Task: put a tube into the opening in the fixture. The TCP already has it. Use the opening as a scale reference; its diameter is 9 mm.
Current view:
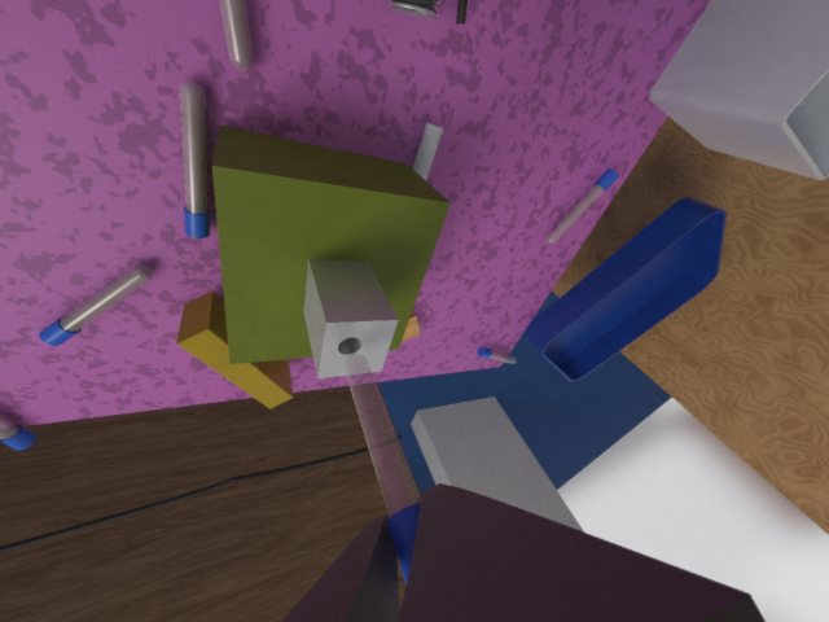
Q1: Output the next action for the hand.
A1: It's lined up and straight, so guide it straight in.
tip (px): (353, 357)
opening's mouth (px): (349, 346)
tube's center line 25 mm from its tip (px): (374, 417)
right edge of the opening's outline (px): (361, 342)
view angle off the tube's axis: 50°
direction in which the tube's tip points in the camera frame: [-0.37, -0.64, 0.68]
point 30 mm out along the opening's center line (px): (372, 415)
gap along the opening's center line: 0.55 cm
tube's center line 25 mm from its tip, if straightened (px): (373, 417)
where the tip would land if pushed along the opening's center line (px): (350, 346)
